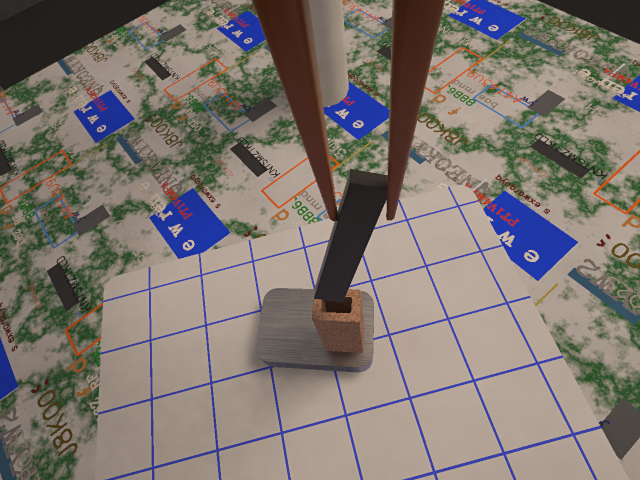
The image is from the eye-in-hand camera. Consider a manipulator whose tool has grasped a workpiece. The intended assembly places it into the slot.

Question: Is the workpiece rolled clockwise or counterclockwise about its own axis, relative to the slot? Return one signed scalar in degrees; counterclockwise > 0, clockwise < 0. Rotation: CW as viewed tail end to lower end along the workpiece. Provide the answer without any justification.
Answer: +1
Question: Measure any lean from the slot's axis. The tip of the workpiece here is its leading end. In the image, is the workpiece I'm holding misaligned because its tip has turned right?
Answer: No
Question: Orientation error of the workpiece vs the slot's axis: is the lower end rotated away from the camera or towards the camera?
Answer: Towards
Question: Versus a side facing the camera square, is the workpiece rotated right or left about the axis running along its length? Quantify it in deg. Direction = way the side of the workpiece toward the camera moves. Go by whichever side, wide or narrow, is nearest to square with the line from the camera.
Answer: 14° right
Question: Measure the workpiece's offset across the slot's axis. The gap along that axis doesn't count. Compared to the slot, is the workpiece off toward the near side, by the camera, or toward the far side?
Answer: Toward the near side, 1.0 mm.
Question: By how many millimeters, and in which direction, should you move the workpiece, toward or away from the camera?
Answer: 1.0 mm away from the camera
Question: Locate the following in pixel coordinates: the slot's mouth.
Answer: x=336, y=304
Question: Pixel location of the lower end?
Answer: x=328, y=294
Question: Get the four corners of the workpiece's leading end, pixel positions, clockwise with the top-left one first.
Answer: x=314, y=286, x=343, y=290, x=342, y=303, x=313, y=298
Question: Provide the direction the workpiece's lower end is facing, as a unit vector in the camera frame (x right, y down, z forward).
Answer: [-0.17, 0.62, 0.76]
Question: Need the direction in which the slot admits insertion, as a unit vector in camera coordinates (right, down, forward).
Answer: [0.12, 0.49, 0.86]
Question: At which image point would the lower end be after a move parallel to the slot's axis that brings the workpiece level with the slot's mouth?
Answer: x=332, y=307
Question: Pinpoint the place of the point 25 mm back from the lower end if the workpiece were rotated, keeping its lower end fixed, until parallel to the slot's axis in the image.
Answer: x=323, y=276
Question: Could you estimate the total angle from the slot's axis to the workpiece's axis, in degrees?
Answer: 19
